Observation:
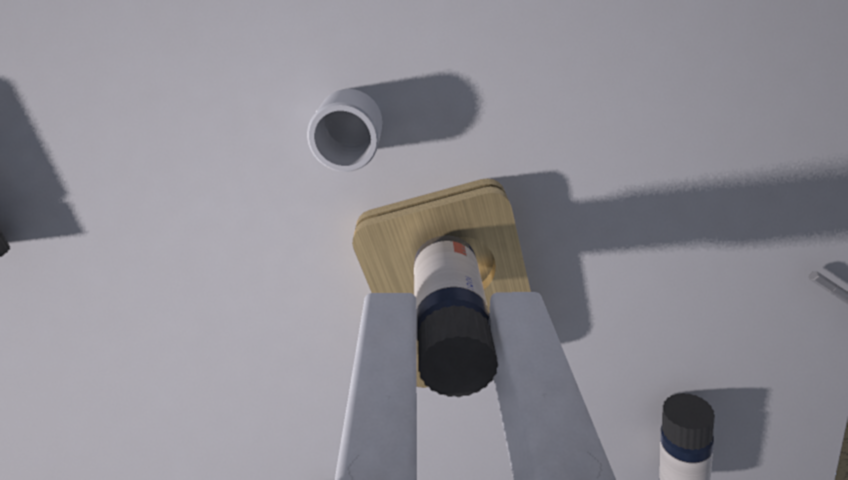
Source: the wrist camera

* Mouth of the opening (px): [459, 268]
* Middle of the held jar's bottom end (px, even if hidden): [444, 259]
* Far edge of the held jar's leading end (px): [447, 280]
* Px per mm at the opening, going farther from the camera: 2.5
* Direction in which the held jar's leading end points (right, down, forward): [-0.04, -0.48, 0.88]
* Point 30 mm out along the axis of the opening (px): [467, 324]
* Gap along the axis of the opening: 1.2 mm
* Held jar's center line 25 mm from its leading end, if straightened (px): [449, 304]
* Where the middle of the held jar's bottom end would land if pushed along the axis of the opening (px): [444, 258]
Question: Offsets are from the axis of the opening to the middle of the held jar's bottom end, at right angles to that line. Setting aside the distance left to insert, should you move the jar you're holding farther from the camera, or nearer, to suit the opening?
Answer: Farther
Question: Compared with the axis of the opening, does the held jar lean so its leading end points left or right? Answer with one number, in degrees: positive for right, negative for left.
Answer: -0.6
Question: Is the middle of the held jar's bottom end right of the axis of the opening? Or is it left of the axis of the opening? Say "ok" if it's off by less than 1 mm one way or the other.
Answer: Left
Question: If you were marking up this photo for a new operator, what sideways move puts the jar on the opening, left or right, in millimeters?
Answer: Right, 4.5 mm
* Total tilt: 0.6°
